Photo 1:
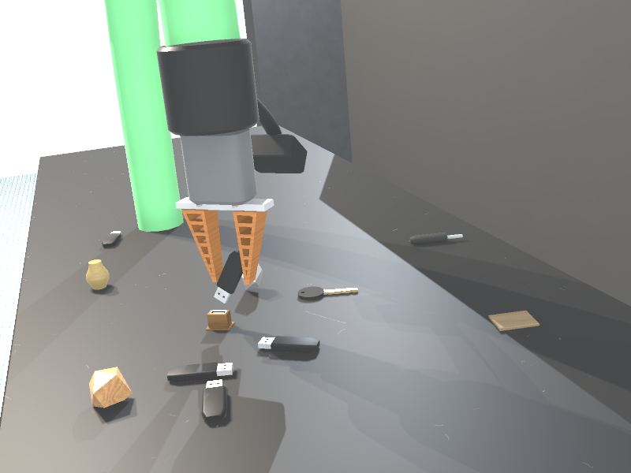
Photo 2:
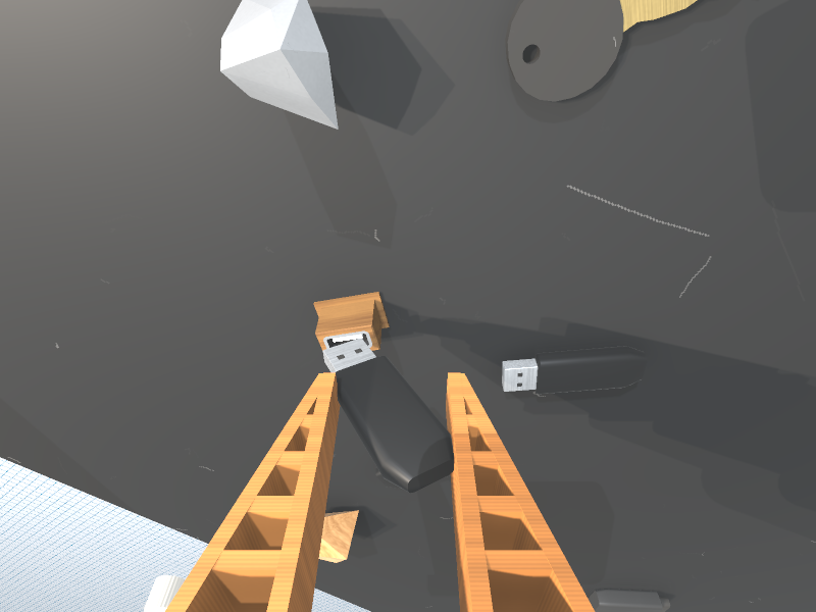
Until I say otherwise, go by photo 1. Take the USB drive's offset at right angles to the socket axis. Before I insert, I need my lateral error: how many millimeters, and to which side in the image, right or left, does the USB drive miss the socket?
3.1 mm, right
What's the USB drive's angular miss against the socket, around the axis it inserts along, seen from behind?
11.3 degrees clockwise
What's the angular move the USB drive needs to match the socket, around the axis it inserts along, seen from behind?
11.3 degrees counterclockwise
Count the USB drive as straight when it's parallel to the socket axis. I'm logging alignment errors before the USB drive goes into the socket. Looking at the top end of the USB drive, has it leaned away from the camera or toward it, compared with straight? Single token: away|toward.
toward
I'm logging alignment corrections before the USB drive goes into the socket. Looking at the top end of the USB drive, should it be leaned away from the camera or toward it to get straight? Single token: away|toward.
away
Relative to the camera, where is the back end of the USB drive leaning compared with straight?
Toward the camera
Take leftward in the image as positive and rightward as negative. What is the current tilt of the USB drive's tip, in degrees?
27.4°
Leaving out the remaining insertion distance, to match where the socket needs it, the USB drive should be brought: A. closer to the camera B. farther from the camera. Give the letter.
A
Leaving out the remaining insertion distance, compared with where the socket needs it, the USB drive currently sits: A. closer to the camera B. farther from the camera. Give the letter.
B
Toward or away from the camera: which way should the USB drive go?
Toward the camera
